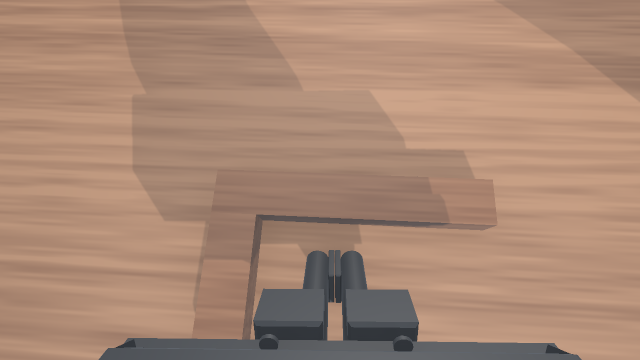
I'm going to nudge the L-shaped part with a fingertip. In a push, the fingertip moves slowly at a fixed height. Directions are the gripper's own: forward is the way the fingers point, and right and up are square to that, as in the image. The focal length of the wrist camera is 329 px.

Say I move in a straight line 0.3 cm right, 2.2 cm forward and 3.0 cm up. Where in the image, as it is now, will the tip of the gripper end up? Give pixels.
(340, 175)

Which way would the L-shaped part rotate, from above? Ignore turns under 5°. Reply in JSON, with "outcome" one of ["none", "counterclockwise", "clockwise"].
{"outcome": "counterclockwise"}
